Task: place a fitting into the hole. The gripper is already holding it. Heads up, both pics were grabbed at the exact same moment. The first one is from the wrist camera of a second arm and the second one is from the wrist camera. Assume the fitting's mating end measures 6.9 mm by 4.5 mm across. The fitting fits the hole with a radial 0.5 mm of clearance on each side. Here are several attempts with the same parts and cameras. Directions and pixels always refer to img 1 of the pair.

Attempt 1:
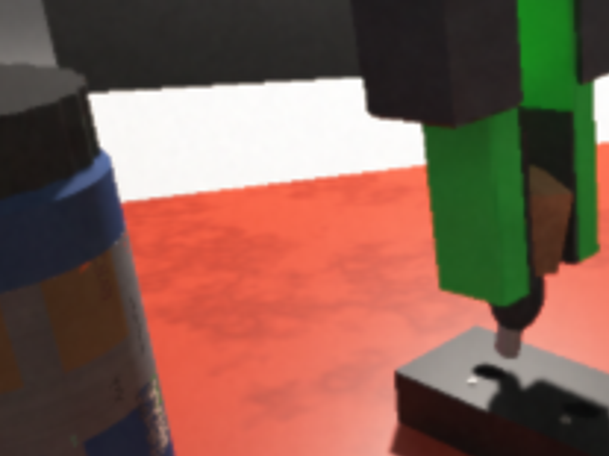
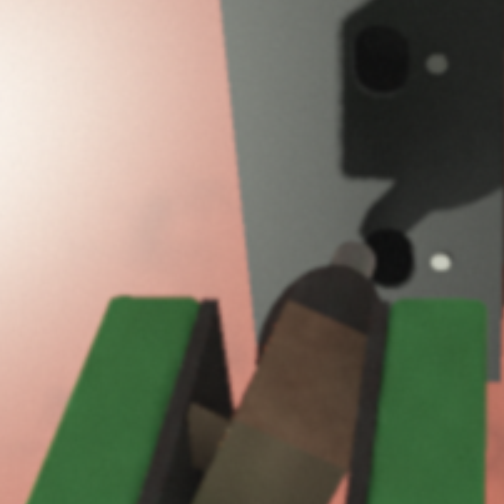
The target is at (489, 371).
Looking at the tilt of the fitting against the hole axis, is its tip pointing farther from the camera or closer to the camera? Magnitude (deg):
3 degrees farther
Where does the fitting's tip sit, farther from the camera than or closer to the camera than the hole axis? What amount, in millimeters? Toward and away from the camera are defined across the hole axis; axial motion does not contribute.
1.7 mm farther
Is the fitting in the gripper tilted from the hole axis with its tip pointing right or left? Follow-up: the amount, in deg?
8 degrees left
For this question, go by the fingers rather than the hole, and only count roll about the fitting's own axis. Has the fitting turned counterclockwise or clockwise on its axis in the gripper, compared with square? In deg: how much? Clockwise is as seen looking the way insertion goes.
25 degrees clockwise

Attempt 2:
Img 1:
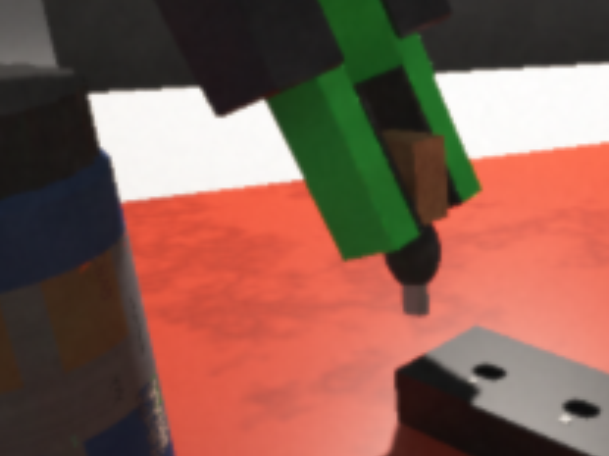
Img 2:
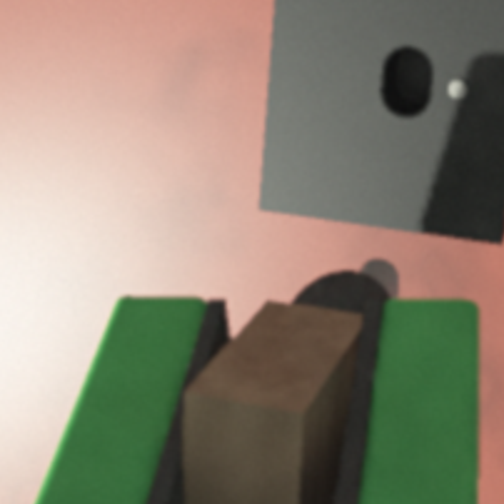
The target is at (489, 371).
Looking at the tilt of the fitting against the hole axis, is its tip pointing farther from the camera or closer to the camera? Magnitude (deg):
4 degrees closer
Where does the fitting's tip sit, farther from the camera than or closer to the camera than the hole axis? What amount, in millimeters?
13.7 mm farther
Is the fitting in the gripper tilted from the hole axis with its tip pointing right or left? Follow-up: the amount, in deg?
1 degree right
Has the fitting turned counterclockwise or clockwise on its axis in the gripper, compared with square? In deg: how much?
5 degrees clockwise

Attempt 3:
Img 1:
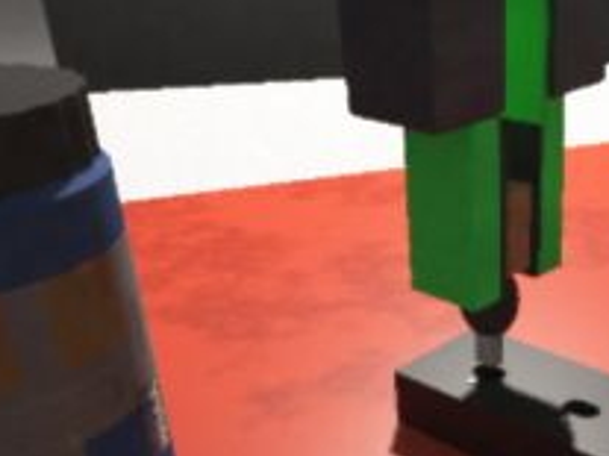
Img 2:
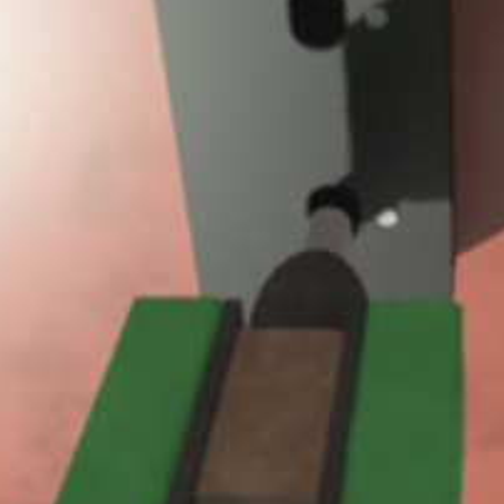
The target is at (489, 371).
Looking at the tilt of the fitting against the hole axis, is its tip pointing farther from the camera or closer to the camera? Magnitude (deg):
0 degrees
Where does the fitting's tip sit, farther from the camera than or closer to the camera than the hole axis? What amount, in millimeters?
0.0 mm
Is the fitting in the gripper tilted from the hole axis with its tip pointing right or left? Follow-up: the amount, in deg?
0 degrees
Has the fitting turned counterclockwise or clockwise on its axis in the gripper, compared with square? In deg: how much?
0 degrees

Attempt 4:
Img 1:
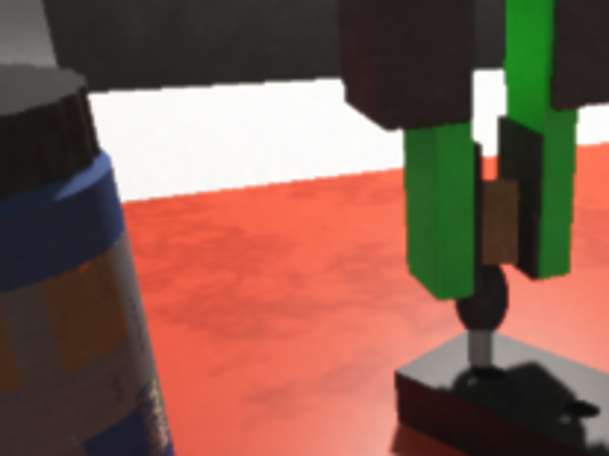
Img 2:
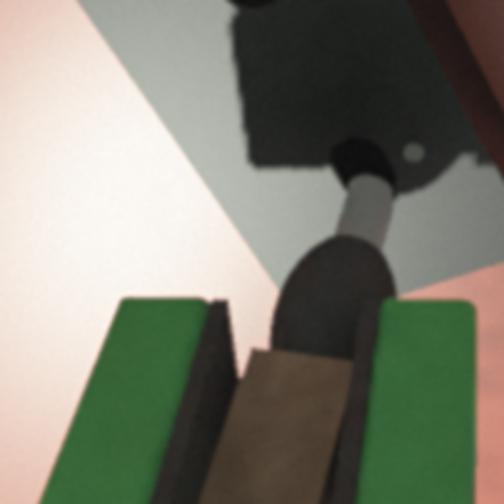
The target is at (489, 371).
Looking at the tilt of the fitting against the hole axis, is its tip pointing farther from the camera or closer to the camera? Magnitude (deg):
18 degrees closer
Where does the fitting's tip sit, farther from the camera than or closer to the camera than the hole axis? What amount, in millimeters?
1.8 mm farther
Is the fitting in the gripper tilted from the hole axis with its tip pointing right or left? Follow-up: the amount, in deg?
2 degrees left
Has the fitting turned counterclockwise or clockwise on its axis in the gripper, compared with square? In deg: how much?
1 degree counterclockwise

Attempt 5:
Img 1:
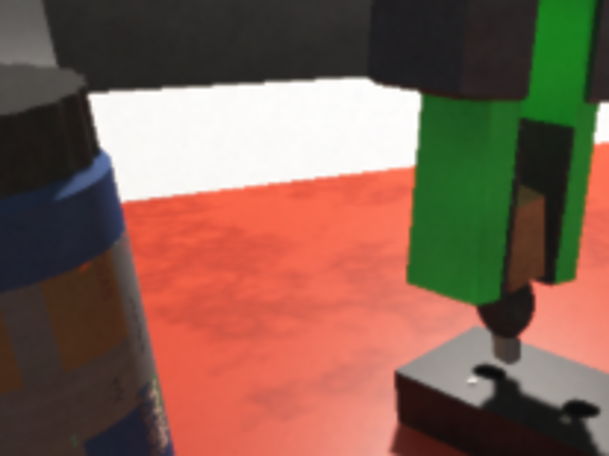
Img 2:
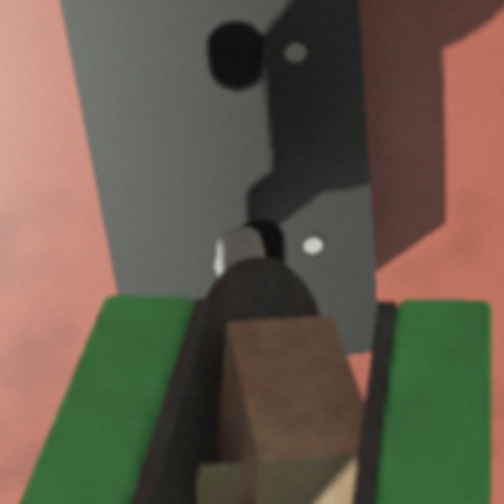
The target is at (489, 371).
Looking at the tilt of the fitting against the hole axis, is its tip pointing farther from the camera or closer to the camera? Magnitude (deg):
9 degrees farther
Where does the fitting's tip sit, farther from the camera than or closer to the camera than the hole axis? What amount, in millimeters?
0.3 mm closer
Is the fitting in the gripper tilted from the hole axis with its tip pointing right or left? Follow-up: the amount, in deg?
2 degrees right
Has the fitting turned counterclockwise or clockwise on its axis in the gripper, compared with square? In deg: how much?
9 degrees clockwise
